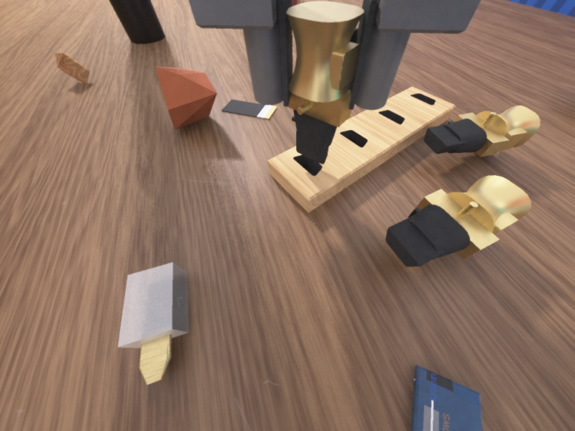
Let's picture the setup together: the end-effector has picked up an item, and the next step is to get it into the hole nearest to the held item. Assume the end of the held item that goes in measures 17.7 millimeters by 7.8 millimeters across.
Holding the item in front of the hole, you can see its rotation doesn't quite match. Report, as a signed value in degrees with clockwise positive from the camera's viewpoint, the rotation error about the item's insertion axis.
-15 degrees
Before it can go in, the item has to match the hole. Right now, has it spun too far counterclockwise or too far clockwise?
counterclockwise
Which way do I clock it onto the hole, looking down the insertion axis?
Clockwise
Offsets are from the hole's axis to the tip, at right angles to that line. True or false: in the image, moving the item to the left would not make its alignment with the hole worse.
True
